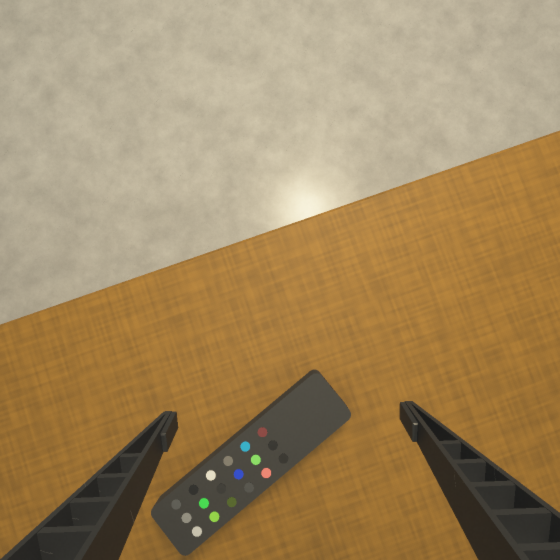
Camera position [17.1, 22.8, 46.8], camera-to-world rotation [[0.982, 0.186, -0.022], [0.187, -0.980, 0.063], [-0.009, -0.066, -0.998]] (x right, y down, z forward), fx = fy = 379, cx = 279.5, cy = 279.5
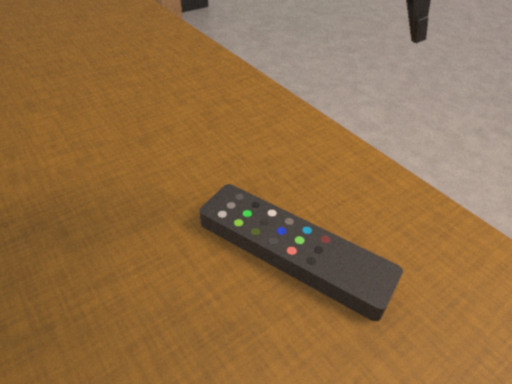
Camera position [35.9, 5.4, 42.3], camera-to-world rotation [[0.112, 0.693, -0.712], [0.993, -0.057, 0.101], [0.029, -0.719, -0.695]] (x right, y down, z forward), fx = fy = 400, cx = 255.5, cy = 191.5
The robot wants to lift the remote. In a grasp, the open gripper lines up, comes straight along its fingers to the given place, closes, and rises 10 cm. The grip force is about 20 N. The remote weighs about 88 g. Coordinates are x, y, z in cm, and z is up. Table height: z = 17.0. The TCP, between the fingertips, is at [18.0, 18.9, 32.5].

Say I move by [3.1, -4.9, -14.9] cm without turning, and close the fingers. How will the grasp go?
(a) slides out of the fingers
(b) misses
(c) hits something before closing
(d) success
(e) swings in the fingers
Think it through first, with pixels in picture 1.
Open fingertips: [260, 432] and [369, 428]
Their height above the table: 0.6 cm
Way in: a finger hits the remote at [255, 446].
Answer: c

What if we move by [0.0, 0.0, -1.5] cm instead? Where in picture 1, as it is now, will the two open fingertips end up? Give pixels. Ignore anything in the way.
[188, 408] and [387, 399]

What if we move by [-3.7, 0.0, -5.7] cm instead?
[138, 372] and [295, 366]
